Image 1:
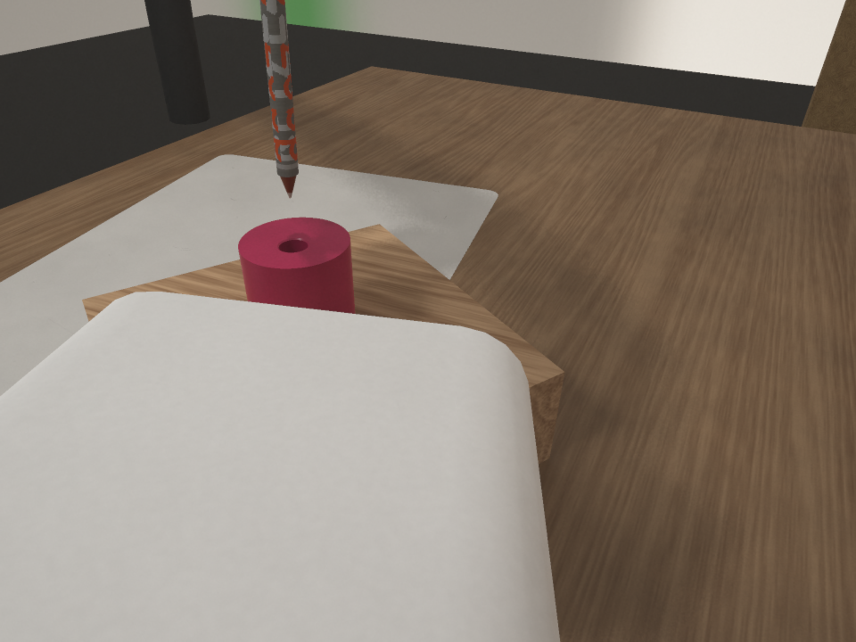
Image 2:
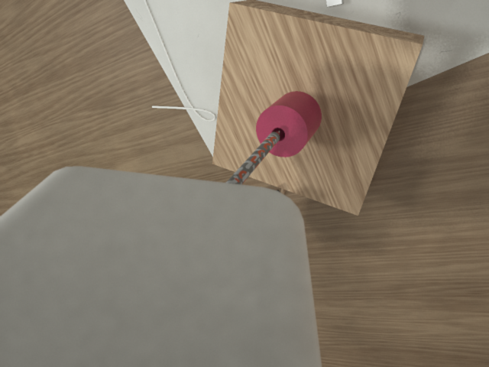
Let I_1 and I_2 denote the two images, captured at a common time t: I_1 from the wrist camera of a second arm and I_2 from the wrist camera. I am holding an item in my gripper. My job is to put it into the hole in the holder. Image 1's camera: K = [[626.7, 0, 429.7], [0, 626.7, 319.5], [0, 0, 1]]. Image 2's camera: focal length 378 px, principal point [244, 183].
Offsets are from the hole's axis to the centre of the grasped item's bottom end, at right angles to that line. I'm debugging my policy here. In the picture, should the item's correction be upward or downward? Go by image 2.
Downward
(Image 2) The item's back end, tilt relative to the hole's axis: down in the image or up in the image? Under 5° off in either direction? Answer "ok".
ok
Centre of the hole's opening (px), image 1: [293, 245]
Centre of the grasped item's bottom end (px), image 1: [290, 197]
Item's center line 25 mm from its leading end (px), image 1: [283, 128]
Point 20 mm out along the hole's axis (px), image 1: [286, 192]
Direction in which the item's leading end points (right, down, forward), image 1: [-0.05, 0.80, 0.60]
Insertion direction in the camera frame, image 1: [-0.01, 0.82, 0.57]
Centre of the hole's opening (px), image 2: [278, 134]
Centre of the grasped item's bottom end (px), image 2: [279, 131]
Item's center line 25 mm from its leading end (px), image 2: [266, 146]
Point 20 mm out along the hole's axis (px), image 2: [268, 144]
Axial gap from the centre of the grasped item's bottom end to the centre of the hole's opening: 13.9 mm
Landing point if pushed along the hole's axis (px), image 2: [285, 125]
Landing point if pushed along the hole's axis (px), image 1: [294, 232]
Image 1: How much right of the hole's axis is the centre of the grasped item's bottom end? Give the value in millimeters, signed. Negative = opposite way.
1.0
